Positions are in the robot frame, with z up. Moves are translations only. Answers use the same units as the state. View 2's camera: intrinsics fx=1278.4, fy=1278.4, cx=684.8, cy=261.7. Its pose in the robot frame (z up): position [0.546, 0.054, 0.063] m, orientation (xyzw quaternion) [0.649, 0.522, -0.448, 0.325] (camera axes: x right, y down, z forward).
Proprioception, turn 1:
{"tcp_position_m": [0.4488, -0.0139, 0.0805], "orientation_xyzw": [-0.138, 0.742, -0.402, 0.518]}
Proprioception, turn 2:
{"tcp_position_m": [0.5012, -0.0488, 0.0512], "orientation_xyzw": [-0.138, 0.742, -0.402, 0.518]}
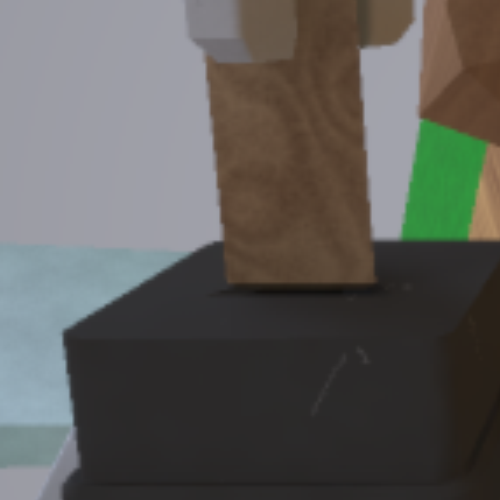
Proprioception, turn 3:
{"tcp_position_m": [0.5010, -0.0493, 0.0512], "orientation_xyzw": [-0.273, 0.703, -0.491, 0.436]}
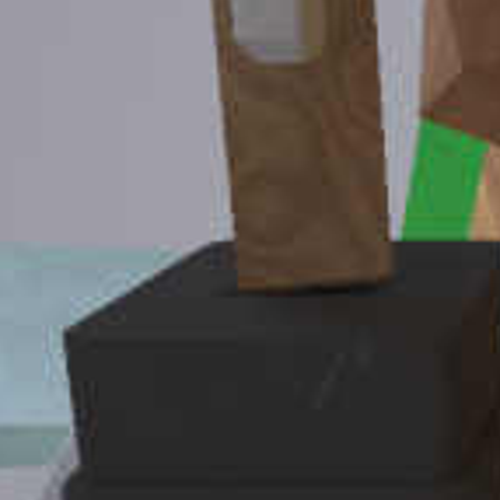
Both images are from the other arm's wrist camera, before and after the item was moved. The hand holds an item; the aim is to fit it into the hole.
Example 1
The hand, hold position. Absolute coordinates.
[0.5010, -0.0493, 0.0512]
